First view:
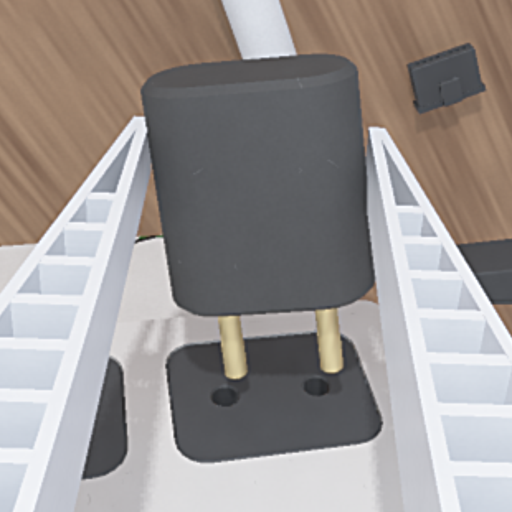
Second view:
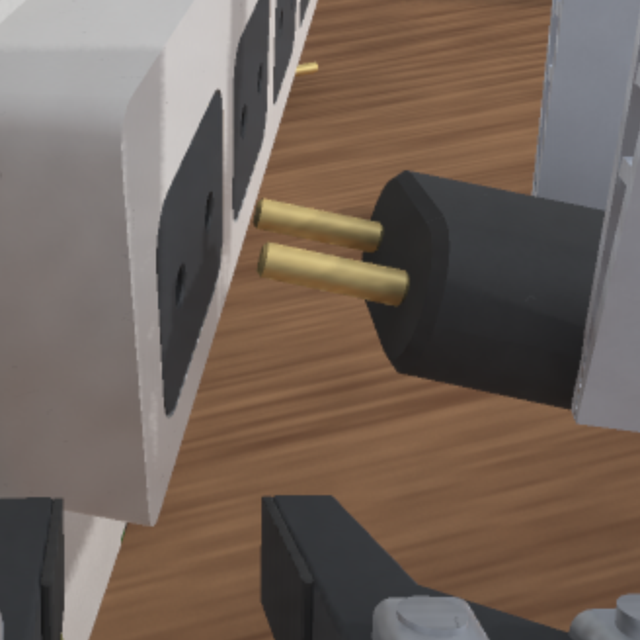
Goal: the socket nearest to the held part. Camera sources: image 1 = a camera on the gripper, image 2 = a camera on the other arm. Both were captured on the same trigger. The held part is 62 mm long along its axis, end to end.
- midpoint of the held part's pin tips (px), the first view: [284, 371]
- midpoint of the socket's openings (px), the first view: [271, 390]
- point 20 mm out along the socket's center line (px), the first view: [276, 314]
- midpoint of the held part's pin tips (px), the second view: [257, 234]
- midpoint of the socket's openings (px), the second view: [195, 246]
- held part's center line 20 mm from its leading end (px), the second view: [408, 265]
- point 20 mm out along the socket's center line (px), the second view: [345, 260]
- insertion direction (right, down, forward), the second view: [-0.96, -0.10, 0.27]
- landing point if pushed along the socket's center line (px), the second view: [193, 228]
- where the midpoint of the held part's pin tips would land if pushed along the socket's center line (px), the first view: [281, 403]
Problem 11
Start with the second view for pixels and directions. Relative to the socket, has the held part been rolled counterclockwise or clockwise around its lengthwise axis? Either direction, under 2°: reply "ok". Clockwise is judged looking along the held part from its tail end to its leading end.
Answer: clockwise
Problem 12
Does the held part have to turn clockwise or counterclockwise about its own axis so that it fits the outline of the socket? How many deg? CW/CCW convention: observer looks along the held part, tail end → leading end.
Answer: 15° counterclockwise
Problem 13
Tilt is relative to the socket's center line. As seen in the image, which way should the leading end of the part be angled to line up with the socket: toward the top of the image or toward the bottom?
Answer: bottom
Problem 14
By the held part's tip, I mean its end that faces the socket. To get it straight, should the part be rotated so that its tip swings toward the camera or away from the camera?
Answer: Away from the camera
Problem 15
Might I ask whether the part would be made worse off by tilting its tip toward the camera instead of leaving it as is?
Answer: Yes
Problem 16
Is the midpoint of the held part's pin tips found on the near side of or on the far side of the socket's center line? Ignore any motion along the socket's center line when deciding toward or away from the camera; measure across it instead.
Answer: near side
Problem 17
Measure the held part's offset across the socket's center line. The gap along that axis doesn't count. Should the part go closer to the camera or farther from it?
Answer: Farther
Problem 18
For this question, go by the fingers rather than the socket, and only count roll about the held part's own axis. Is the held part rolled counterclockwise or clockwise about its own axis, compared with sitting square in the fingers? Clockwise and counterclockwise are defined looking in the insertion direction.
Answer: clockwise
